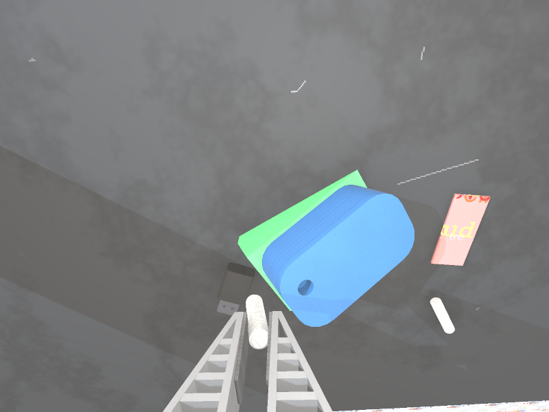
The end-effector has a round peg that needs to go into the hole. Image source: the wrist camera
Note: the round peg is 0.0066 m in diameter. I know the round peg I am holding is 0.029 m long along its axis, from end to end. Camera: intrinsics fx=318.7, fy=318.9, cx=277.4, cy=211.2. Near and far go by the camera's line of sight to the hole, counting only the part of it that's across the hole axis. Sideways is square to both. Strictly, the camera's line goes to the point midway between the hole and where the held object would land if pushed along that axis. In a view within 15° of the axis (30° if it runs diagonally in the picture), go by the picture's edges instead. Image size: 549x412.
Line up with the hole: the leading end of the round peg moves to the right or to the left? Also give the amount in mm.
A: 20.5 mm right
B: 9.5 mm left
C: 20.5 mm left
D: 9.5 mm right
A

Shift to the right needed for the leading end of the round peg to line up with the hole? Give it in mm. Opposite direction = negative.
20.5

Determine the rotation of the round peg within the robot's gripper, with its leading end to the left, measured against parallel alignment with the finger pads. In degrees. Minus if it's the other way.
9.2

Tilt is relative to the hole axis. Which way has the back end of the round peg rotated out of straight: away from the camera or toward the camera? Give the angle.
Toward the camera, 10.6°

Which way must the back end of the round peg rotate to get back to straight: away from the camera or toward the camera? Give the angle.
Away from the camera, 10.6°

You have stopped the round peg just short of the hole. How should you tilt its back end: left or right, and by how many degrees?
Right, 6.3°

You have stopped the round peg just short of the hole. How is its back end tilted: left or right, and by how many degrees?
Left, 6.3°
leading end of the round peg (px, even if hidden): (254, 301)
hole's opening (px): (305, 287)
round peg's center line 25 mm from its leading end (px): (258, 333)
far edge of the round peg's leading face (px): (257, 306)
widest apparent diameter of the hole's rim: 17 px
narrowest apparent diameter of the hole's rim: 14 px
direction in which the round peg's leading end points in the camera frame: [-0.13, -0.14, 0.98]
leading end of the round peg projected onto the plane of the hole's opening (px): (251, 296)
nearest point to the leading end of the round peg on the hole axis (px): (309, 291)
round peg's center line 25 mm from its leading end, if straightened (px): (273, 338)
